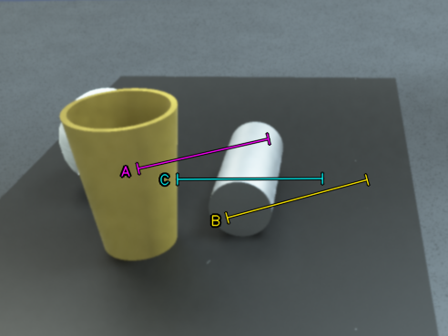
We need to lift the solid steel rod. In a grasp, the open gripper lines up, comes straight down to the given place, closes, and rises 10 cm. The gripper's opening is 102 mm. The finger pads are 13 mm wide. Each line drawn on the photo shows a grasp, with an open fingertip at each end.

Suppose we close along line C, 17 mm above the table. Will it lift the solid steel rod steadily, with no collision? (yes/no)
yes
